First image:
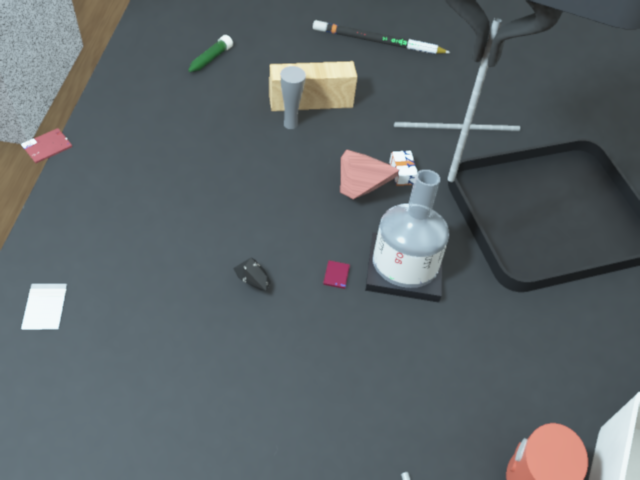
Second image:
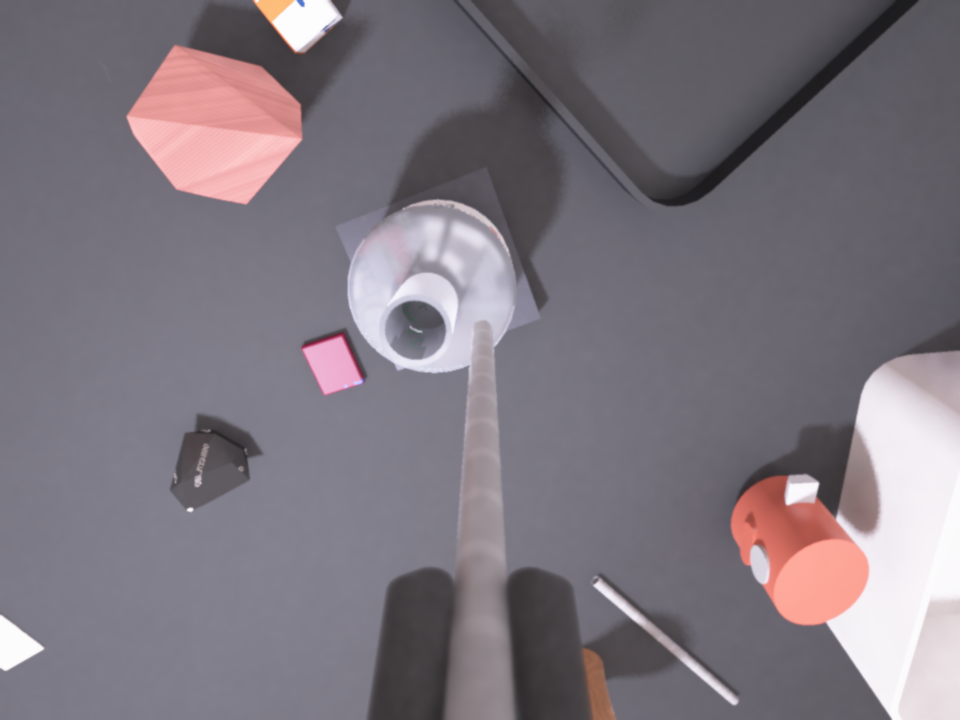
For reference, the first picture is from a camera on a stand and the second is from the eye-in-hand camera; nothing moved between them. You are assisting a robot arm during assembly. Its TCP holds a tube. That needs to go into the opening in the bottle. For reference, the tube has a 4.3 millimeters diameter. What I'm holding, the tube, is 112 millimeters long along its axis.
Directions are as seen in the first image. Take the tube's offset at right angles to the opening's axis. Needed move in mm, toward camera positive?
-1.6 mm
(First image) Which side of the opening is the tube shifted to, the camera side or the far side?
The camera side, 1.6 mm.
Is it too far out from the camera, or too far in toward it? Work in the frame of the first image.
Too far in toward the camera, 1.6 mm.
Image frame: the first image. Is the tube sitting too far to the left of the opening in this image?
No
